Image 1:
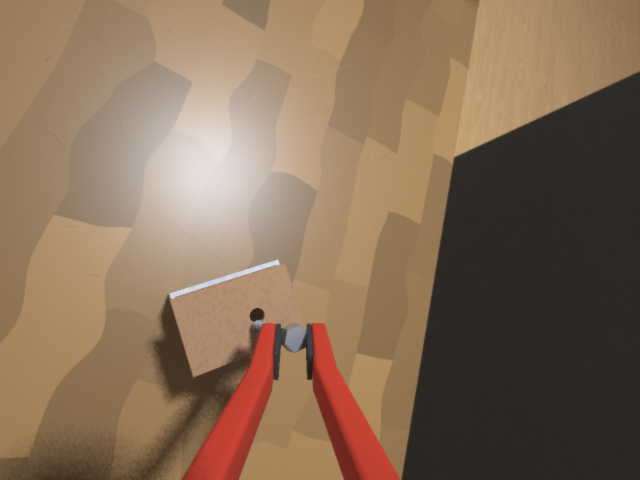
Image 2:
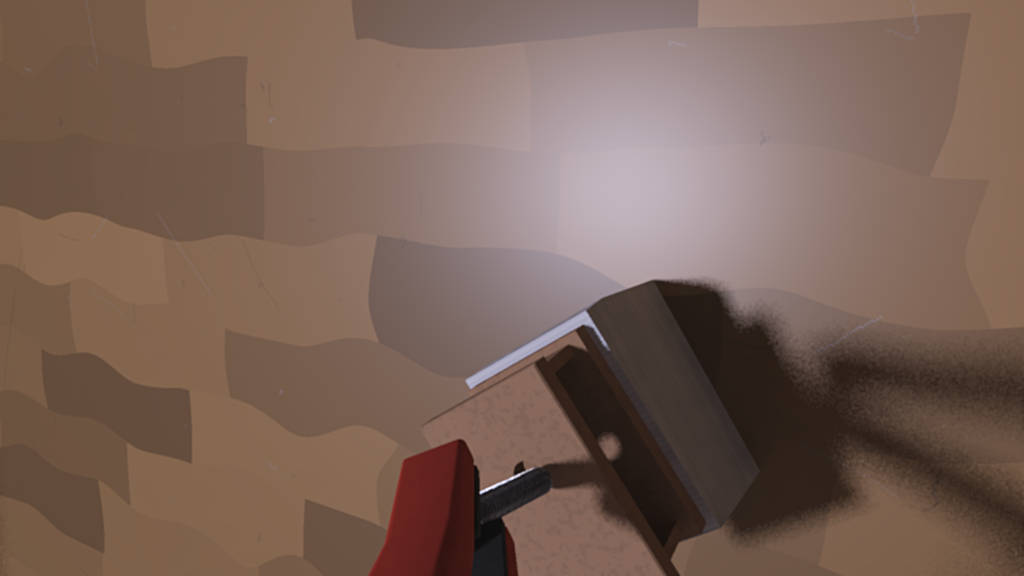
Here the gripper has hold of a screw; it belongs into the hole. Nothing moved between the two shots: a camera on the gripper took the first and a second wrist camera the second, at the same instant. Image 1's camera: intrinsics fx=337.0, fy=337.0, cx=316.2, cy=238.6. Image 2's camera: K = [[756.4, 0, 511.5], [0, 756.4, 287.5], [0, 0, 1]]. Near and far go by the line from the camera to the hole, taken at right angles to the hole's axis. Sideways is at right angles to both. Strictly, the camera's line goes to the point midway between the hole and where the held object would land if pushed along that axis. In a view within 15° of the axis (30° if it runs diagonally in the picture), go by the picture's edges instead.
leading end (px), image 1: (258, 326)
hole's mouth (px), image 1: (257, 315)
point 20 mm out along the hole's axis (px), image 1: (263, 320)
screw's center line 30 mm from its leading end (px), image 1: (287, 335)
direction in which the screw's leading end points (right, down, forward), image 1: [-0.53, 0.10, 0.84]
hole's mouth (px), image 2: (528, 476)
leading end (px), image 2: (541, 480)
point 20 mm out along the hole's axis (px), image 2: (484, 523)
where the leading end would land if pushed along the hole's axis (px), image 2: (546, 474)
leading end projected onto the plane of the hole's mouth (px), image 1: (257, 325)
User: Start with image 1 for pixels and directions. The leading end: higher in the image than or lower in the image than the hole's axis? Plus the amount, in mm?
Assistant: lower, 4.6 mm
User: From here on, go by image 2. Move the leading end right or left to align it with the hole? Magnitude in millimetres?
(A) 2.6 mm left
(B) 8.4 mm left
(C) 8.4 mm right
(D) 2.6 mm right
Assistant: A
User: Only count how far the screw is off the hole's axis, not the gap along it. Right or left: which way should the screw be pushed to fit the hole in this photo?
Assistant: It should be pushed to the left.
